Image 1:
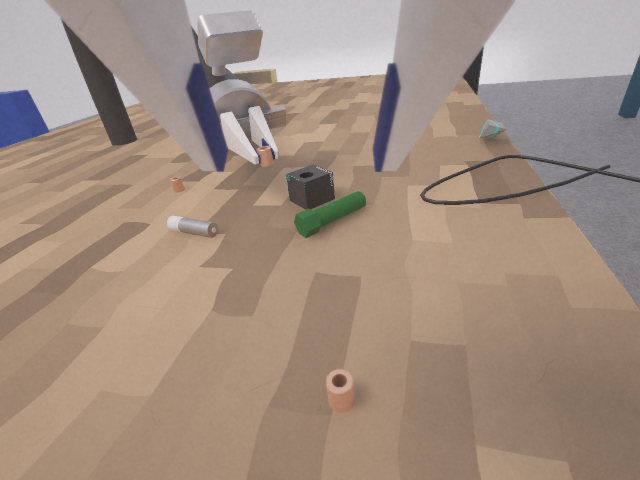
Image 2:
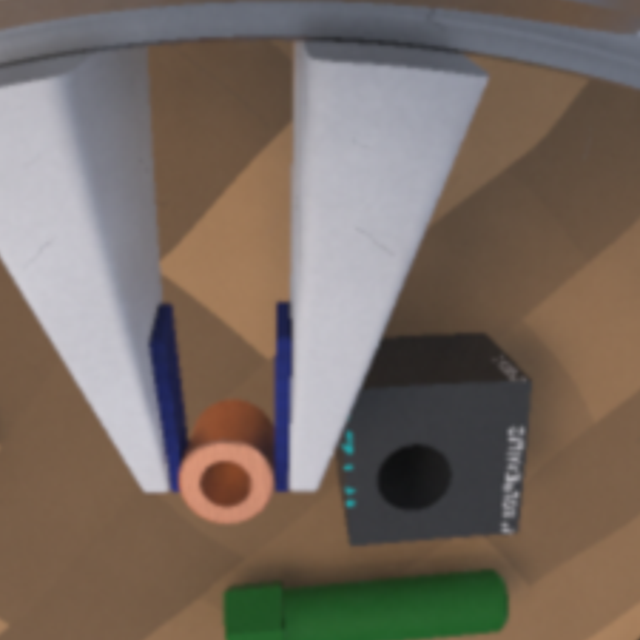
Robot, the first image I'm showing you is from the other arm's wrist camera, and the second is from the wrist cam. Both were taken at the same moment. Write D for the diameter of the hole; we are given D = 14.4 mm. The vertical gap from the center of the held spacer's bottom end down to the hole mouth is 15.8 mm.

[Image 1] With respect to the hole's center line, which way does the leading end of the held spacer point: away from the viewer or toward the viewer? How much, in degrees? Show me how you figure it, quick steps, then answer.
If it were straight, the held spacer would be seen about 71° from end-on
It's seen about 73° from end-on
Its rear end leans 73 - 71 = 2° away from the viewer, so its leading end points toward the viewer
Answer: 2° toward
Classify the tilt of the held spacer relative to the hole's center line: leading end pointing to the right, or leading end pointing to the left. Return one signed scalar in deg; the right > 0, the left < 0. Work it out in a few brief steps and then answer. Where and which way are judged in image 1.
Leading end at [267, 164]
10 mm back along its center line: [265, 154]
If it were straight, that would be at [265, 154]
The difference has a component of 0.4 px to the left
At about 1.06 px/mm, that's 0.4 / 1.06 = 0.4 mm
Its rear end leans asin(0.4 / 10) = 2° that way, so its leading end points to the right
Answer: 2
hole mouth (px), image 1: [306, 174]
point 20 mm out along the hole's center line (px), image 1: [304, 155]
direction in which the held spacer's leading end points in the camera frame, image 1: [0.14, 0.84, 0.52]
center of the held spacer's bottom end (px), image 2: [234, 438]
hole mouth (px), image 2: [414, 478]
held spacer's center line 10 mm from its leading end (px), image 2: [228, 466]
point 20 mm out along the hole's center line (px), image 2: [435, 537]
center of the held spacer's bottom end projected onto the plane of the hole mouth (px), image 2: [238, 399]
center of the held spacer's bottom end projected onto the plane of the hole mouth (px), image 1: [270, 179]
